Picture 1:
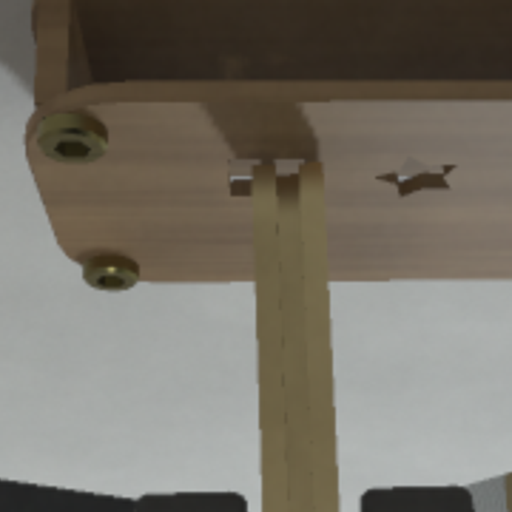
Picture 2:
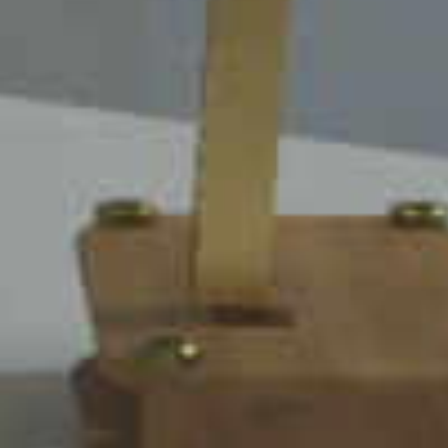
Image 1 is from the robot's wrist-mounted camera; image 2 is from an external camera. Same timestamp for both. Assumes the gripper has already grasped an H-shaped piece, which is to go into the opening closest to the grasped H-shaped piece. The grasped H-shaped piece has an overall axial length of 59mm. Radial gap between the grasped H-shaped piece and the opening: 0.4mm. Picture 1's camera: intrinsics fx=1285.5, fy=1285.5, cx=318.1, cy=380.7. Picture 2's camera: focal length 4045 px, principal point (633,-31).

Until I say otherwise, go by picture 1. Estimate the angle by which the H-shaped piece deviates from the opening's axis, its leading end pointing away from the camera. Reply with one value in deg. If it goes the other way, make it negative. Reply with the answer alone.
-2.5
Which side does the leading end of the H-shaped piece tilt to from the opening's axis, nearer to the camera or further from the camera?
Nearer
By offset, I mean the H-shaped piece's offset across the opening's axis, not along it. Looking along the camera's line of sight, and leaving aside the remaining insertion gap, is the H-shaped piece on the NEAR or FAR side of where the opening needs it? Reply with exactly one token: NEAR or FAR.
NEAR
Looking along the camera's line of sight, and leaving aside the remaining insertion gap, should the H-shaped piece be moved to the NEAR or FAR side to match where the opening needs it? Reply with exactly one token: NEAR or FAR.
FAR
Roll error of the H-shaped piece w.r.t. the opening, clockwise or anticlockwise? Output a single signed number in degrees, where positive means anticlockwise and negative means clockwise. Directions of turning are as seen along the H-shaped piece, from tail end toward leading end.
2.3
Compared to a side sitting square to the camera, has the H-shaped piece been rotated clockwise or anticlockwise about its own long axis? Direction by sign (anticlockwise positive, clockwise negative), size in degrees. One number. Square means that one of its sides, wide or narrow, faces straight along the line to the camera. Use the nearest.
0.4
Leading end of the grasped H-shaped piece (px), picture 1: (287,179)
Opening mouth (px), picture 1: (267,178)
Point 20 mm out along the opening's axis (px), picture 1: (269,361)
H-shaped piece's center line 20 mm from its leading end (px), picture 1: (295,369)
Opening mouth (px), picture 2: (252,317)
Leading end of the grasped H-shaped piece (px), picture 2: (226,297)
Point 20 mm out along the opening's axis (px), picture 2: (259,112)
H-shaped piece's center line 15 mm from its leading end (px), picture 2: (237,144)
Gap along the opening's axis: 1.4 mm
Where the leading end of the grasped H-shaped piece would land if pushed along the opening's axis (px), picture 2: (225,312)
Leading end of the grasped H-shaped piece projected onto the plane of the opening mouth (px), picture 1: (287,166)
